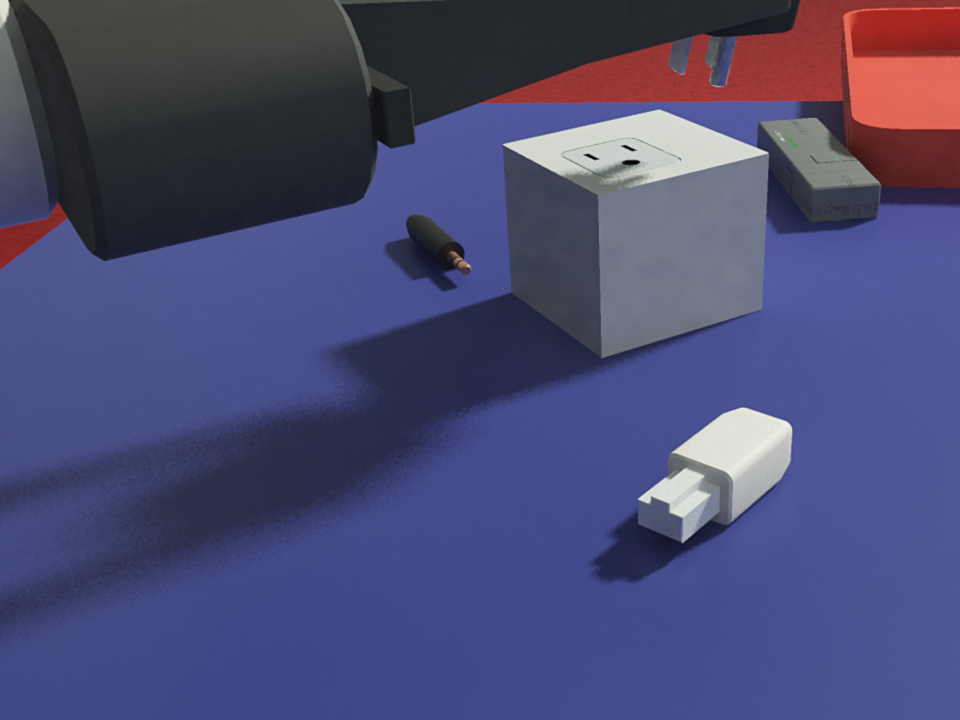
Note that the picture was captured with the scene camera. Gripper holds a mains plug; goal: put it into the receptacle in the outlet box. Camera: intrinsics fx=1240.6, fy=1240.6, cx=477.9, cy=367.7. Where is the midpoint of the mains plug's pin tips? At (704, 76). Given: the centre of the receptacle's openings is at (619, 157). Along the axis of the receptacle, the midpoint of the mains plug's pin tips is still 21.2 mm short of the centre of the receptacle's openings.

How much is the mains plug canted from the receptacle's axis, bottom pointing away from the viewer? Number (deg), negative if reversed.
6
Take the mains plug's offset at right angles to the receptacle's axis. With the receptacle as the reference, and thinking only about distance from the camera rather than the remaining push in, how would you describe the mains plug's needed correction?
Closer to the camera
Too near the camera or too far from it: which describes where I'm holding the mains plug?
Too far from it.
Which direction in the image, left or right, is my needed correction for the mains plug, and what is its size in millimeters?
Left, 24 mm
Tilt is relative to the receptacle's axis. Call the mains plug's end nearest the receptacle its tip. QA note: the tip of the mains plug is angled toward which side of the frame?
Left
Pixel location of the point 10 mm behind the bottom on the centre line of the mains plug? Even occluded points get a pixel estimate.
(712, 41)
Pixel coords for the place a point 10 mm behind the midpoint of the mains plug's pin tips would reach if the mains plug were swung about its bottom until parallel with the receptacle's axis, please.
(705, 40)
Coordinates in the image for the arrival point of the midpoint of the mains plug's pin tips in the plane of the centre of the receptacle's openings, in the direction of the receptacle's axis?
(703, 149)
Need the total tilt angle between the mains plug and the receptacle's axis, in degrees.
13 deg
